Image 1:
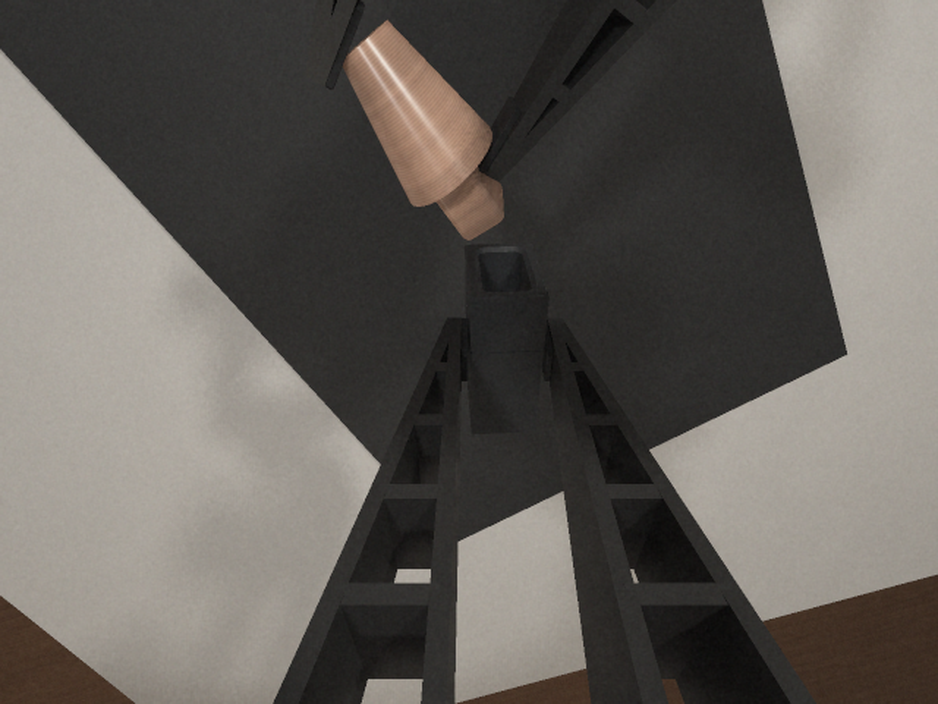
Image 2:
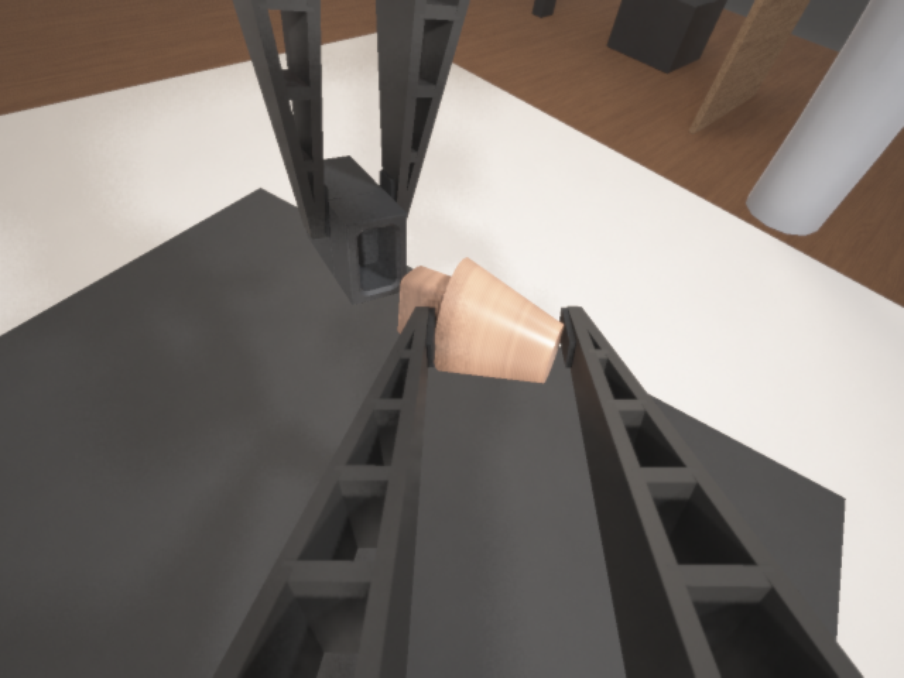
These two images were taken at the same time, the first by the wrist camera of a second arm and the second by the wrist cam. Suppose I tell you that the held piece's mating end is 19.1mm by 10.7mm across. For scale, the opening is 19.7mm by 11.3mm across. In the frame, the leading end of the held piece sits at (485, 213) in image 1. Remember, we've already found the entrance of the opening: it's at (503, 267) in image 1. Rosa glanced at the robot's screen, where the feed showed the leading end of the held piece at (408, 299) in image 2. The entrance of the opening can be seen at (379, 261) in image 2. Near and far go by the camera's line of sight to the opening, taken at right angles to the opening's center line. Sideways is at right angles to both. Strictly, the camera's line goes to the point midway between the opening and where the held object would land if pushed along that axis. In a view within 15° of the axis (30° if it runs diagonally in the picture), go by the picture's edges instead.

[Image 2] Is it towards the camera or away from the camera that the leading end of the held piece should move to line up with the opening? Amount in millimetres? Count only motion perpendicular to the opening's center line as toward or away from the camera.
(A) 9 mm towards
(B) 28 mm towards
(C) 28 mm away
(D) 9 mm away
A
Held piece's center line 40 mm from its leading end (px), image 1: (373, 55)
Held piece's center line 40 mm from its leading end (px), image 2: (542, 350)
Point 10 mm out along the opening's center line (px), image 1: (505, 228)
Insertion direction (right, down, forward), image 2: [-0.50, -0.59, 0.63]
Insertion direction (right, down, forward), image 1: [0.00, 0.78, 0.62]

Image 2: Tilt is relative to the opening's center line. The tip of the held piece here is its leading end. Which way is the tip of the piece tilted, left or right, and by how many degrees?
Left, 28 degrees

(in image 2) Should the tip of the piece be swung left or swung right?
It should be swung right.
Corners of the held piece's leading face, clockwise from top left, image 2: (400, 279), (419, 264), (415, 317), (397, 334)
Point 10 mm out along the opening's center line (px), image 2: (394, 279)
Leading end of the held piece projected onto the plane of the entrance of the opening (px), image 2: (393, 280)

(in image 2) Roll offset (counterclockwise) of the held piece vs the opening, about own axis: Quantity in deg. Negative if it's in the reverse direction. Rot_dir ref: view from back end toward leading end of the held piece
-5

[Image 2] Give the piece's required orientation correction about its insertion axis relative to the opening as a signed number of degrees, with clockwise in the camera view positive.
-5°
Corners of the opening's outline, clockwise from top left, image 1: (477, 249), (521, 247), (533, 288), (483, 290)
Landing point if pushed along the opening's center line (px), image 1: (484, 253)

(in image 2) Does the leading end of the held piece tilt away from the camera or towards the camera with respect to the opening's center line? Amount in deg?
Towards, 20°

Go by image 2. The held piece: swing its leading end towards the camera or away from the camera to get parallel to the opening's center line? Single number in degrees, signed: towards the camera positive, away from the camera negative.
-20
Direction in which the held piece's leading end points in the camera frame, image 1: [0.56, 0.64, 0.53]

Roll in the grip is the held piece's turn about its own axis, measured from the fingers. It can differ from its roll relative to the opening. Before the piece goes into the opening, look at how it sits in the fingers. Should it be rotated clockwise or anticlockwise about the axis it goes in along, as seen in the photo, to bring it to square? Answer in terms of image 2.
It should be rotated anticlockwise.

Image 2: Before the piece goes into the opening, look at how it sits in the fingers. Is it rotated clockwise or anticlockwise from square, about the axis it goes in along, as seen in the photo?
It's rotated clockwise from square.

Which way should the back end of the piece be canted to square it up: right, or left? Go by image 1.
It should be canted right.

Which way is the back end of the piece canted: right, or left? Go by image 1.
It's canted left.

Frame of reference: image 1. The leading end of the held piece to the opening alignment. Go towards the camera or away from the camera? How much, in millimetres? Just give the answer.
Towards, 7 mm
